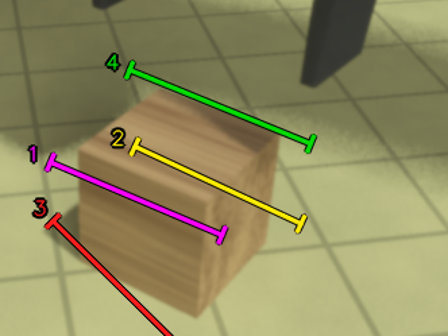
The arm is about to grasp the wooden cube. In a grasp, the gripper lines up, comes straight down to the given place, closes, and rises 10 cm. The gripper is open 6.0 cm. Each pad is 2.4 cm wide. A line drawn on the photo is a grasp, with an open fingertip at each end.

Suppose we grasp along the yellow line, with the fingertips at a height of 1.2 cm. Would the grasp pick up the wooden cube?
Yes
